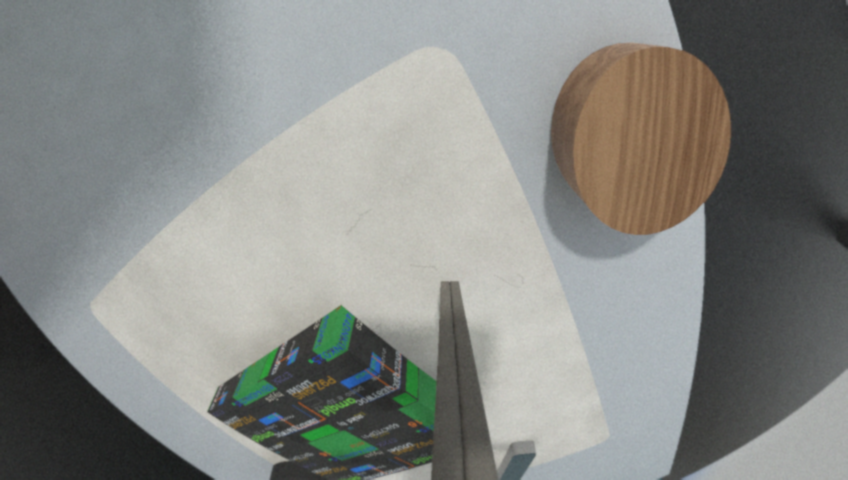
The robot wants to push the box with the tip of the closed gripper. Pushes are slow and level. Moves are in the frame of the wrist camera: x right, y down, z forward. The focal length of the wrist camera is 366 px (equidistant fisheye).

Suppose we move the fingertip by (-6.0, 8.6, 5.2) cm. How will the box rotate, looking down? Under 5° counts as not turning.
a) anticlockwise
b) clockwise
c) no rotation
c

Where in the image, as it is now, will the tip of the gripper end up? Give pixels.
(343, 415)
